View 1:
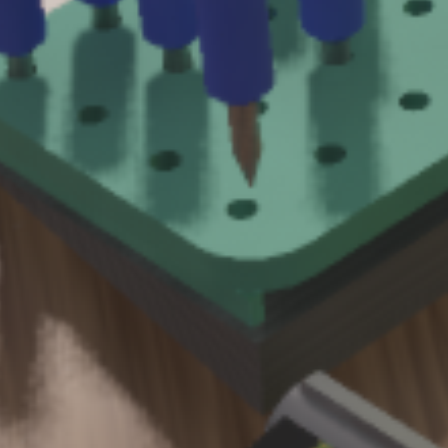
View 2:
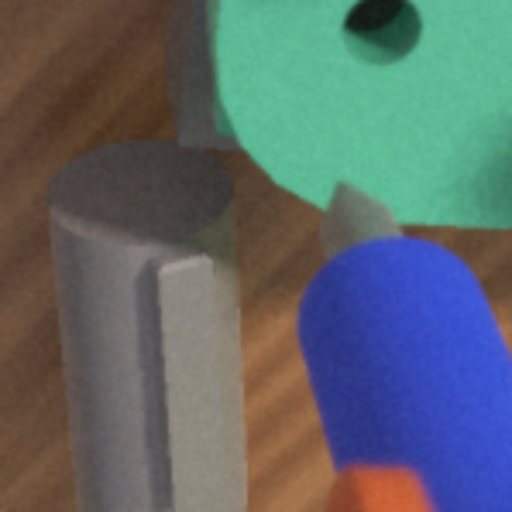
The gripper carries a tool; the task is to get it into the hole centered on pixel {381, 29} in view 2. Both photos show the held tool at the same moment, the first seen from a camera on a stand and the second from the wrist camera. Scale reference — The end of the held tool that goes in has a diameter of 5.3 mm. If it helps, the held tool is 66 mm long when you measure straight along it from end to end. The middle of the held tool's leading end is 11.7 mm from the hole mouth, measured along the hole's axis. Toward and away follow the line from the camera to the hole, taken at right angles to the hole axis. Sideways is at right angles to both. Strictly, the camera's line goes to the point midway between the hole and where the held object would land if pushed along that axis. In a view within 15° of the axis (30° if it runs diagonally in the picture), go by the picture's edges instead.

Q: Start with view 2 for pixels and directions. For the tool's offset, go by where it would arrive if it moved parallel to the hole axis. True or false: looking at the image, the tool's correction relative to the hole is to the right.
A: True

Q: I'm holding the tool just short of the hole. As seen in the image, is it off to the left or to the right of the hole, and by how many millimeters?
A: To the left, 7.0 mm

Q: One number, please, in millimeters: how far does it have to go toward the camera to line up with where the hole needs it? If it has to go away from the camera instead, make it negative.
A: +5.7 mm

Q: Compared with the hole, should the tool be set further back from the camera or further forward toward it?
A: Further forward

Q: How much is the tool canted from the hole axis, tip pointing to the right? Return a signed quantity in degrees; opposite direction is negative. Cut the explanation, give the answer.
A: 0
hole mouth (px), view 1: [242, 209]
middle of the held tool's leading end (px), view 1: [251, 186]
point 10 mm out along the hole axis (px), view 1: [237, 165]
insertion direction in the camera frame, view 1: [0.12, 0.74, 0.66]
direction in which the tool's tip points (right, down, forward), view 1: [0.12, 0.75, 0.66]
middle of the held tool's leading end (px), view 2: [341, 184]
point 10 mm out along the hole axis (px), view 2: [403, 75]
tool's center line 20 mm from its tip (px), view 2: [385, 305]
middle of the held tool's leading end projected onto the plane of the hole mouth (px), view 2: [320, 125]
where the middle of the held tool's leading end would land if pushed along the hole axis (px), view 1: [257, 238]
